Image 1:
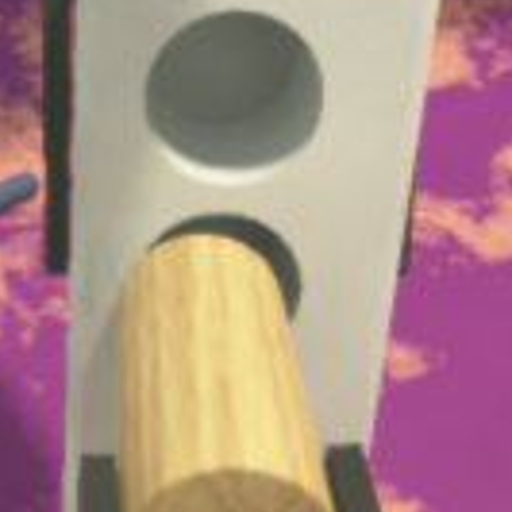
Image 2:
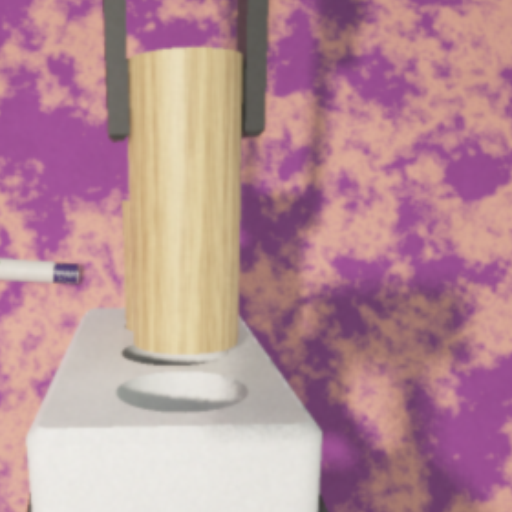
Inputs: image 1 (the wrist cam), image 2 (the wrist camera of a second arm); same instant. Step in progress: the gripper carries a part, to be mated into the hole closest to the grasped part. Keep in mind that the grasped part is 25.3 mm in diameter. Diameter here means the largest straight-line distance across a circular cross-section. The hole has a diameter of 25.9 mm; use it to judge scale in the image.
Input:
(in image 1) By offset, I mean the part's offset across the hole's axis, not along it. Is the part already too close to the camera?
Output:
No

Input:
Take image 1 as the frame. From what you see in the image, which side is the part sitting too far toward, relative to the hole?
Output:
The left

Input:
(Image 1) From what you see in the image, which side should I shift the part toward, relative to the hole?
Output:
The right

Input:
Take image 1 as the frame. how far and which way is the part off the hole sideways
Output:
3 mm left
